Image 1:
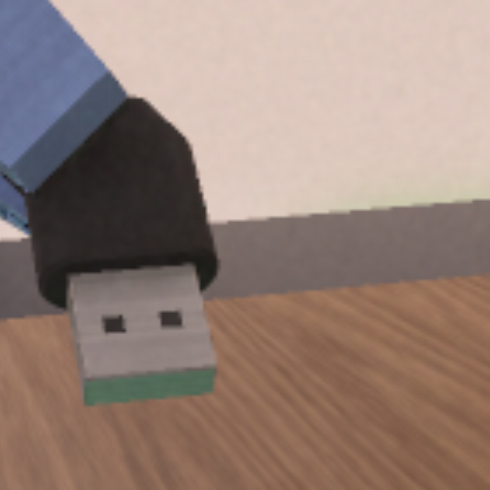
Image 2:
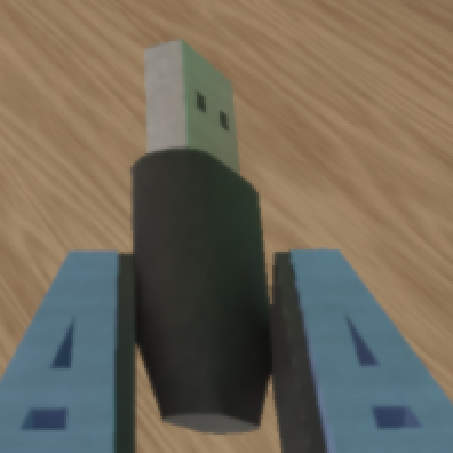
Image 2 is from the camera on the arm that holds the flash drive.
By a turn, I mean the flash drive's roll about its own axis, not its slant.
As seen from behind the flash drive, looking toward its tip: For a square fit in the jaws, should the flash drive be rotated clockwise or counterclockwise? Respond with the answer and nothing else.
Clockwise

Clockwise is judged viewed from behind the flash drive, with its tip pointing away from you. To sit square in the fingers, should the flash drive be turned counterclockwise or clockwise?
Clockwise

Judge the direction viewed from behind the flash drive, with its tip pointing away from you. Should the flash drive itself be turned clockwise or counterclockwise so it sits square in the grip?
Clockwise
